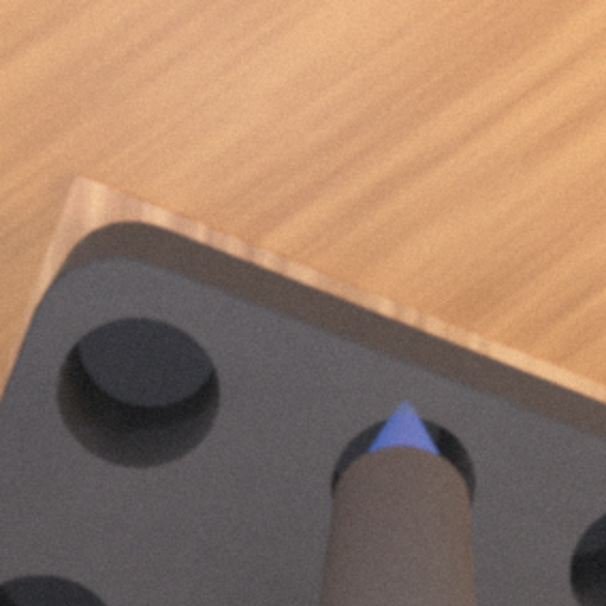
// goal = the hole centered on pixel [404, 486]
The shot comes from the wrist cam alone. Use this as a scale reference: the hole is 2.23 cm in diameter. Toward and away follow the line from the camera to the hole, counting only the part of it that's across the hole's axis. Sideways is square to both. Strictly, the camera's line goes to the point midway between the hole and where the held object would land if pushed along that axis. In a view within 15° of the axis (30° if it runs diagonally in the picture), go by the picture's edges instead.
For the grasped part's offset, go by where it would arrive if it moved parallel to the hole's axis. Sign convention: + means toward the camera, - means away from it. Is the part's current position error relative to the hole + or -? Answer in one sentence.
The error is +.
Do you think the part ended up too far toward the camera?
Yes
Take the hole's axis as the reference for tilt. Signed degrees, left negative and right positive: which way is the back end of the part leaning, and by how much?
-11°
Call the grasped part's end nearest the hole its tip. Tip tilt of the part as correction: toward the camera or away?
As correction, the tip should be tilted 5° away from the camera.
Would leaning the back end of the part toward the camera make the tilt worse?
No
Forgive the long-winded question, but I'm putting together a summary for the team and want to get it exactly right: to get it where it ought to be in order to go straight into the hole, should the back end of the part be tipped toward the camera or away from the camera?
Toward
